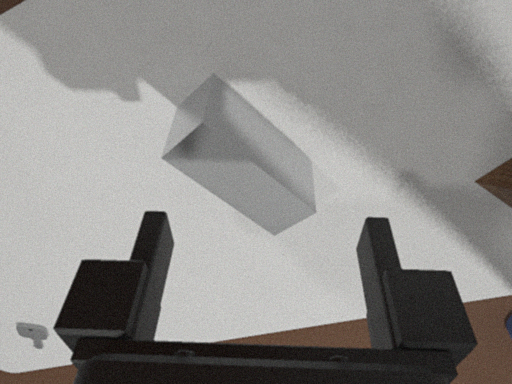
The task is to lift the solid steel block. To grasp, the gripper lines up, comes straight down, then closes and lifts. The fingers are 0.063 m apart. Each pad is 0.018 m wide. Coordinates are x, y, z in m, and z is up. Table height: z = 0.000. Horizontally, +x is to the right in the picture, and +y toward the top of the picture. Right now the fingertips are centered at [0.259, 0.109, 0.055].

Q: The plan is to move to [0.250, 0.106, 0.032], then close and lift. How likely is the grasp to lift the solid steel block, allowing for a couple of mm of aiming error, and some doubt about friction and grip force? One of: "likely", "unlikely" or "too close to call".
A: too close to call
